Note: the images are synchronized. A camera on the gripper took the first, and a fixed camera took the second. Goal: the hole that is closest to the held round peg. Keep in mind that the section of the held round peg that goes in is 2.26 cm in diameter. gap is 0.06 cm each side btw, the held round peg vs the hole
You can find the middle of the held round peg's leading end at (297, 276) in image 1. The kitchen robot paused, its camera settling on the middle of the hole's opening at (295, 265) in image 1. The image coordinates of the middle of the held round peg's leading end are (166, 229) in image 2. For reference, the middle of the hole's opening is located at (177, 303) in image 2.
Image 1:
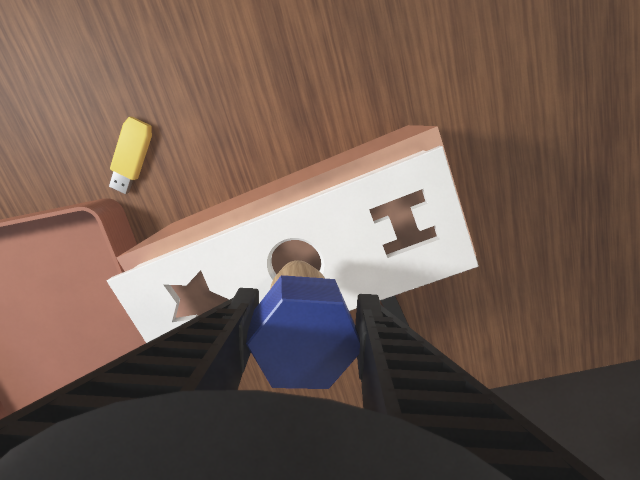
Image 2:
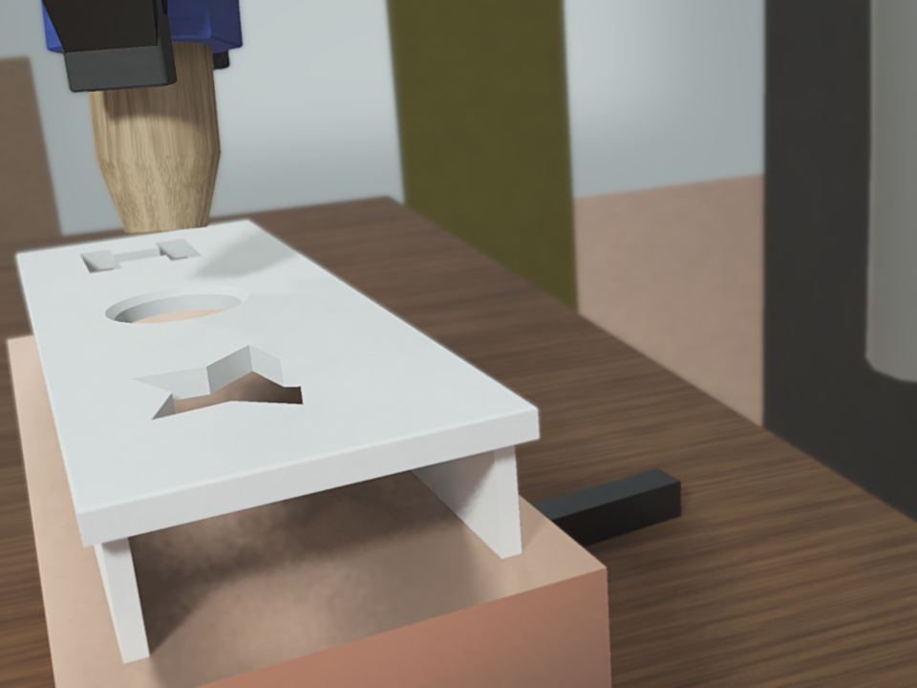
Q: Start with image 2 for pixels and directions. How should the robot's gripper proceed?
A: Tilt the held round peg's rear end 3° left and 8° toward the camera, pivoting on its tip. Move the held round peg 2.2 mm toward the camera. Then push it straight in.
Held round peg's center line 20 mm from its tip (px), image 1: (300, 299)
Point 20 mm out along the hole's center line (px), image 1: (290, 284)
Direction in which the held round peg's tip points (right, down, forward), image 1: [-0.12, -0.32, 0.94]
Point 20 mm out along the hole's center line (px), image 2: (161, 197)
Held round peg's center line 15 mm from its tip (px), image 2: (158, 148)
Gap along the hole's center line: 13.7 mm
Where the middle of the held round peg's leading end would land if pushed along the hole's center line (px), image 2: (177, 300)
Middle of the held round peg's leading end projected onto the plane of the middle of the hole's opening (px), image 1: (300, 264)
